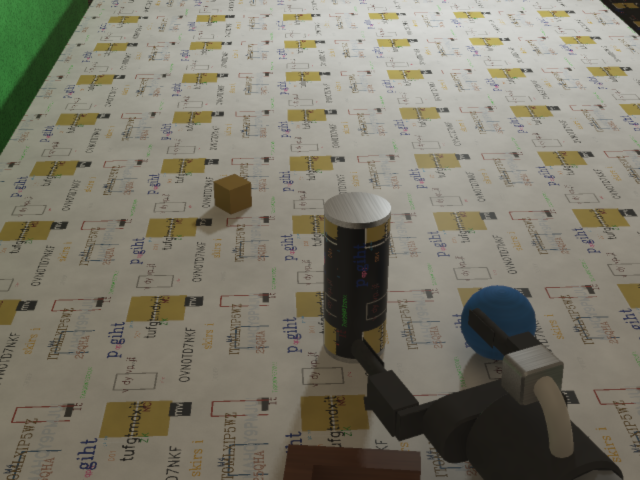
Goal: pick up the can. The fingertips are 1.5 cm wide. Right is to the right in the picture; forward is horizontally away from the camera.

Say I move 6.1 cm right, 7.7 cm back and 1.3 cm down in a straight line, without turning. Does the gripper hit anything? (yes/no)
no
